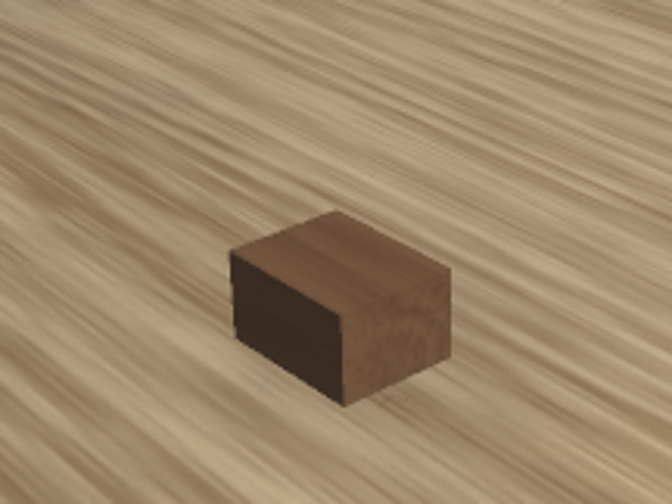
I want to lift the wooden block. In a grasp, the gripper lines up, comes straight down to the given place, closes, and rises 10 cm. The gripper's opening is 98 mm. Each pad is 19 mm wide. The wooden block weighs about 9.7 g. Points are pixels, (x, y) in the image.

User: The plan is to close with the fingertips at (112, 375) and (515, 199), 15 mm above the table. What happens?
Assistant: It's held firmly, and lifts cleanly.
